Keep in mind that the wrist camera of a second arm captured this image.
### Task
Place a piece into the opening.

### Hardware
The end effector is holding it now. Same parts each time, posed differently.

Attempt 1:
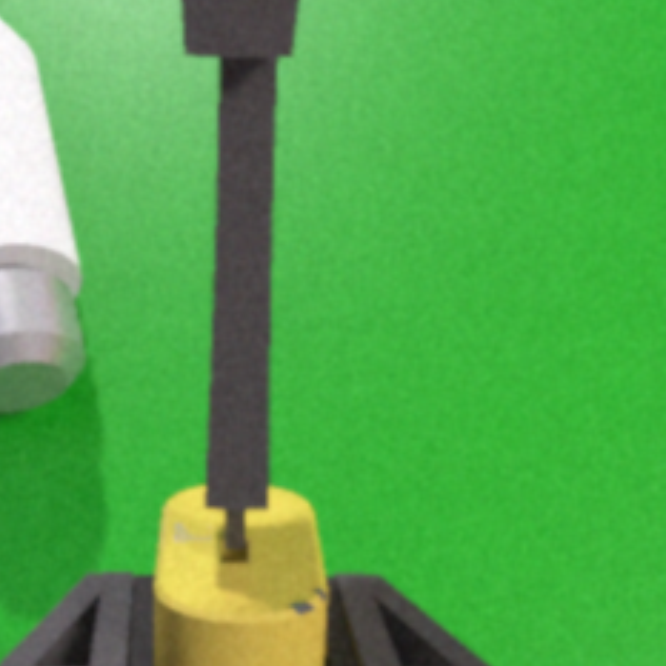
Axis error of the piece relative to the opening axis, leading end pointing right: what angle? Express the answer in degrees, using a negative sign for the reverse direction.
0
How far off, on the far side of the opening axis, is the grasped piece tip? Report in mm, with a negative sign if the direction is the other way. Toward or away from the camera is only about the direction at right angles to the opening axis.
0.0
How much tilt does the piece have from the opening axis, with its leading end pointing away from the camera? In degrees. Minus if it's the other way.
0
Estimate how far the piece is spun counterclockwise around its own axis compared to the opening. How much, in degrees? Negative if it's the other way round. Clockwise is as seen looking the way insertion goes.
0
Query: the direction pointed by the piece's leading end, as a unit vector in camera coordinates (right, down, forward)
[-0.01, 0.91, 0.41]

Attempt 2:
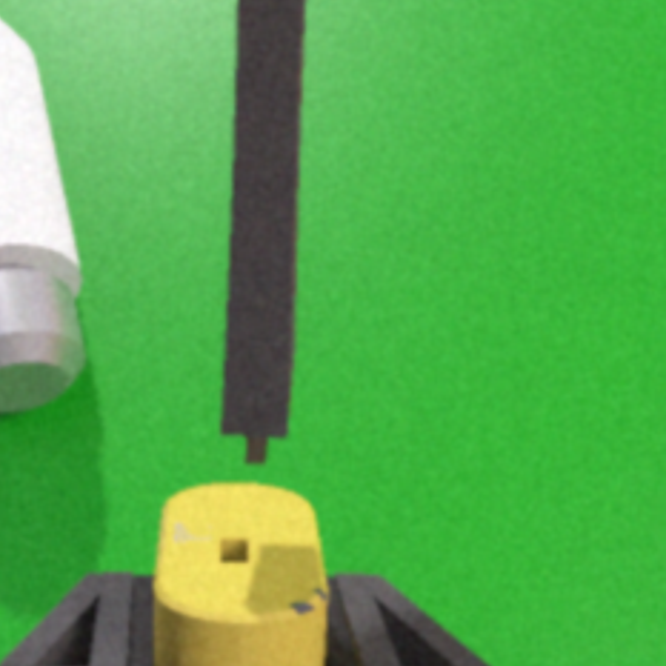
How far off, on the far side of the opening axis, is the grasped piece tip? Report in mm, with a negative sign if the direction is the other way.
-1.1
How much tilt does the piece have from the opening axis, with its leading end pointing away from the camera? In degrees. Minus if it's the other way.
13
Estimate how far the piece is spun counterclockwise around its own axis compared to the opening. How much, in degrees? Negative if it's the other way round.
-4
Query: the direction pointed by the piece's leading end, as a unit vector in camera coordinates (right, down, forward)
[0.00, 0.80, 0.60]

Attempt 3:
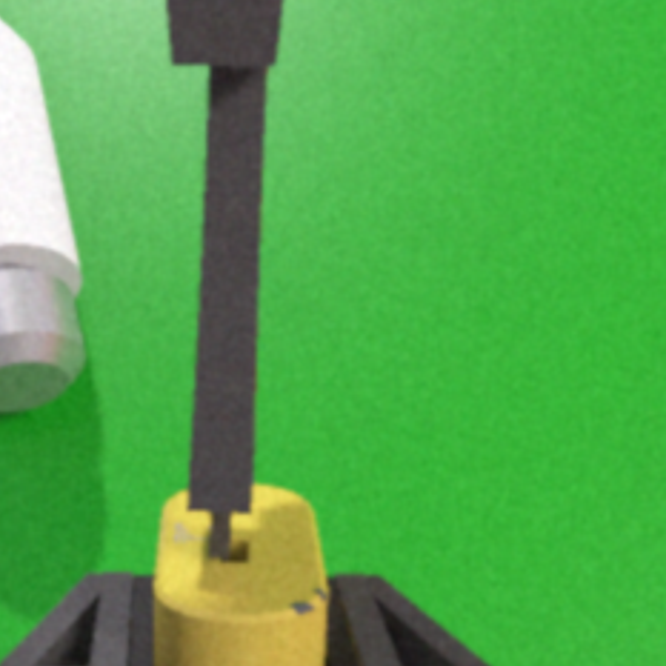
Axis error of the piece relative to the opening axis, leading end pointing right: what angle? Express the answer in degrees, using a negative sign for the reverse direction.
-1
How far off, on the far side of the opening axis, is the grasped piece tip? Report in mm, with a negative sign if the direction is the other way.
-1.2
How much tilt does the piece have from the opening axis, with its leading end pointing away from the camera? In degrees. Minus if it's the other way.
-5
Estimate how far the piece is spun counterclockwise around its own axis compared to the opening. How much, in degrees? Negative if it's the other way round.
-2
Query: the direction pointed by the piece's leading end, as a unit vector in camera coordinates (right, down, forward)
[-0.03, 0.94, 0.33]

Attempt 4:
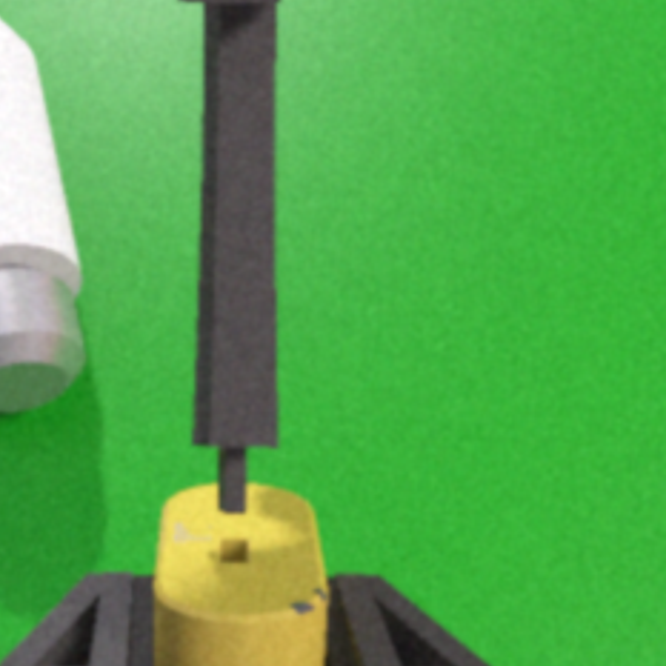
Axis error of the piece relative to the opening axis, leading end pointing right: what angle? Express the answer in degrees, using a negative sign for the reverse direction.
1
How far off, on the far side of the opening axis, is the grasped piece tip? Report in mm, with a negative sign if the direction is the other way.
-6.0
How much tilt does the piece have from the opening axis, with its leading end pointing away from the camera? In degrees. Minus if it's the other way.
-16
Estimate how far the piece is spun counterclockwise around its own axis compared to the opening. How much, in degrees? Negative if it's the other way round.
6
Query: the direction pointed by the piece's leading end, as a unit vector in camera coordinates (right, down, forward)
[-0.01, 0.99, 0.14]

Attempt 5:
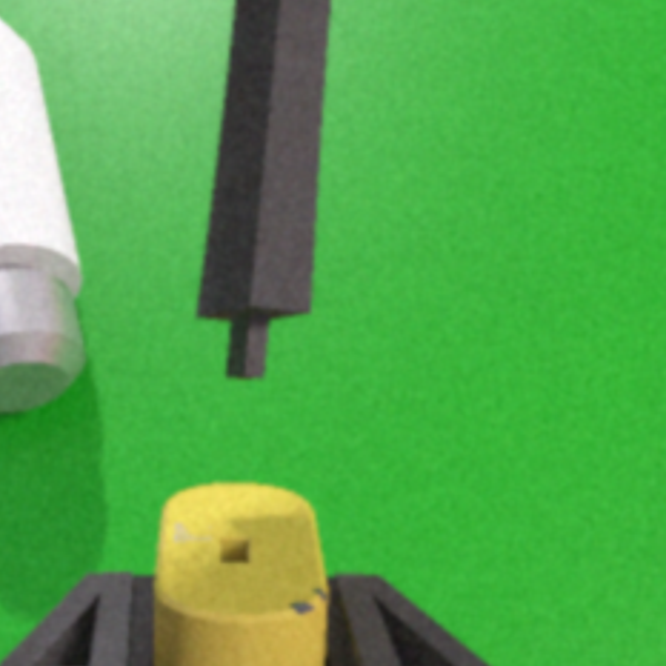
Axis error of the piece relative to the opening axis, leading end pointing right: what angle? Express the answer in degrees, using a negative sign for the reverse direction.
-4
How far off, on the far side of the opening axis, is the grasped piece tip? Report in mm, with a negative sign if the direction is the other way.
3.1
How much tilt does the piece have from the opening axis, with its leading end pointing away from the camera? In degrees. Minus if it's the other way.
-17
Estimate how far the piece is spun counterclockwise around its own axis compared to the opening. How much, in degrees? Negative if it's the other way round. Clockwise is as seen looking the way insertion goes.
18
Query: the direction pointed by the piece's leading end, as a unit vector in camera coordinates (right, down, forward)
[-0.09, 0.99, 0.12]

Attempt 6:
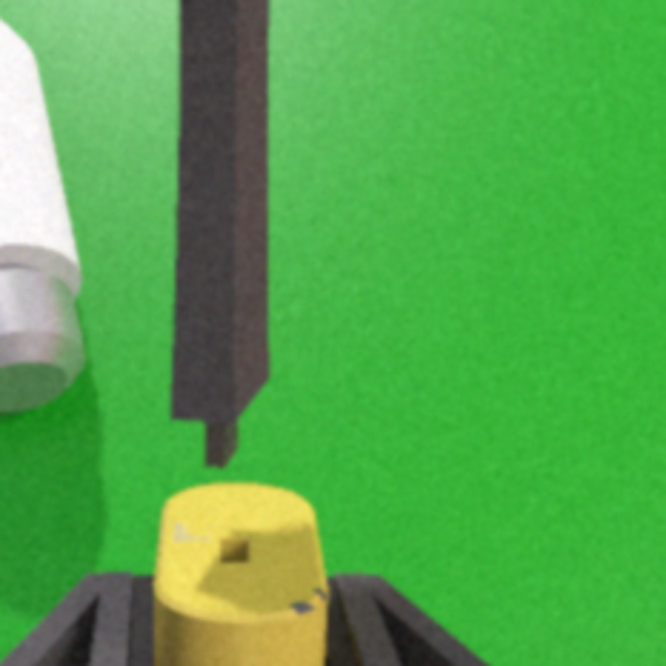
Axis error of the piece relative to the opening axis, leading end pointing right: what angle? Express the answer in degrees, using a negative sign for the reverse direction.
1
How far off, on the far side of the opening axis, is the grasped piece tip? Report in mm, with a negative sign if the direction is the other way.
0.1
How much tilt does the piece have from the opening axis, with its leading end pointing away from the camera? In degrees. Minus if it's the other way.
0
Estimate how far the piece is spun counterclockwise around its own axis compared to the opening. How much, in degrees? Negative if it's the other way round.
-13
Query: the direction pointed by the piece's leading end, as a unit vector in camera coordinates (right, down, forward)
[0.00, 0.91, 0.41]

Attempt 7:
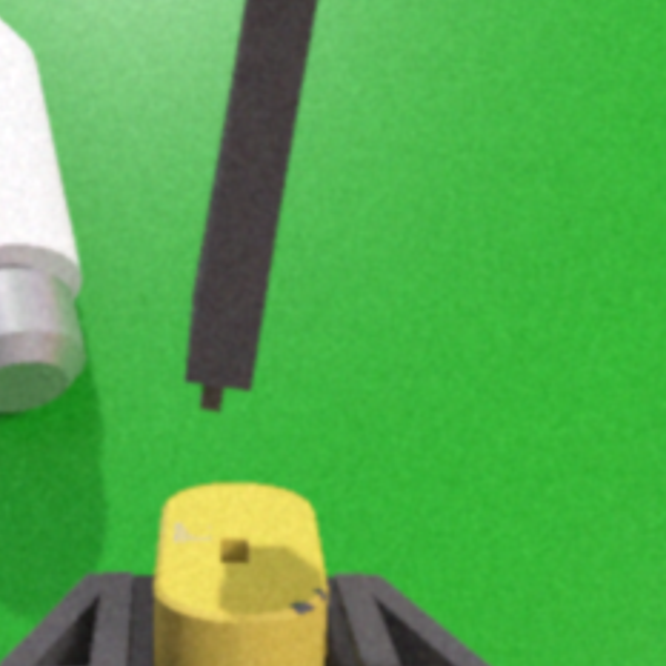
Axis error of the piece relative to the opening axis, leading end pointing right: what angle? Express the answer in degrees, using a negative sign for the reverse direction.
-8
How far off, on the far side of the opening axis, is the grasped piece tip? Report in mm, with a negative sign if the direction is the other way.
-0.2
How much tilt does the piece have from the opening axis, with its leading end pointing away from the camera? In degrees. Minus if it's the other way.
17
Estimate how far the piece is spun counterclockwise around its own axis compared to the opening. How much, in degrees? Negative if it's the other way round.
0
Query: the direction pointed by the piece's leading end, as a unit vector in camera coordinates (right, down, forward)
[-0.13, 0.74, 0.66]

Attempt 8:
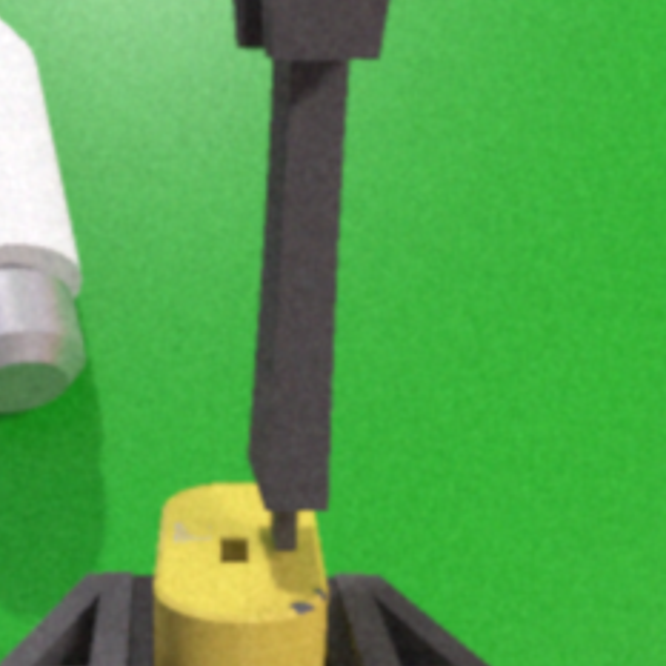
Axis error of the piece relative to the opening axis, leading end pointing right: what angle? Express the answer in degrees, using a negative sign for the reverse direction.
-1
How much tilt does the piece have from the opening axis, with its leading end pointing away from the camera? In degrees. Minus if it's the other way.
0
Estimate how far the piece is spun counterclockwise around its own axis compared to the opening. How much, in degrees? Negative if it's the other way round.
5
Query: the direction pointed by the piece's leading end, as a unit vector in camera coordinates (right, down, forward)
[-0.02, 0.91, 0.41]
